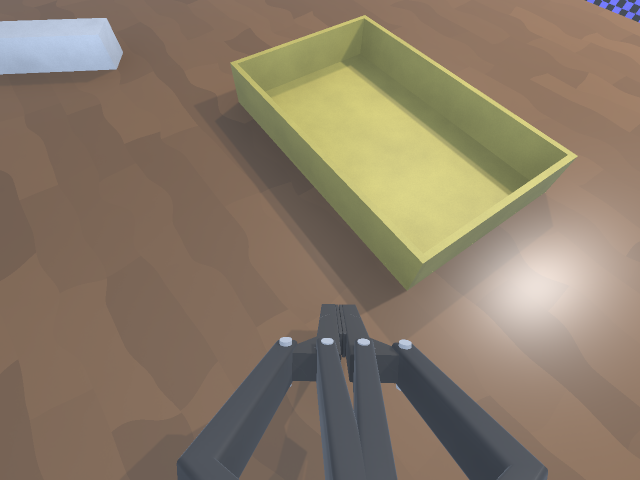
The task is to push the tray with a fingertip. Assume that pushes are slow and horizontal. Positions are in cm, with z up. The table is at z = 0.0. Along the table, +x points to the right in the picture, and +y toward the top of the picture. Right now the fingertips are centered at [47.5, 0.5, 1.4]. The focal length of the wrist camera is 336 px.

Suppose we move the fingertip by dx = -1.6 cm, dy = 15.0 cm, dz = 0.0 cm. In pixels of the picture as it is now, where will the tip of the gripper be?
[311, 118]

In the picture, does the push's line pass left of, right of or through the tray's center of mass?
Left of it

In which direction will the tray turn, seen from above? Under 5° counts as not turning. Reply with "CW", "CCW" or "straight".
CW

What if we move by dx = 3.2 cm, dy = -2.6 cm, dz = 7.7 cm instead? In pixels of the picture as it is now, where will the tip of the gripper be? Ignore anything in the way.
[475, 310]

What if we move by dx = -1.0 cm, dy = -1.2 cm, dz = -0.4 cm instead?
[317, 340]
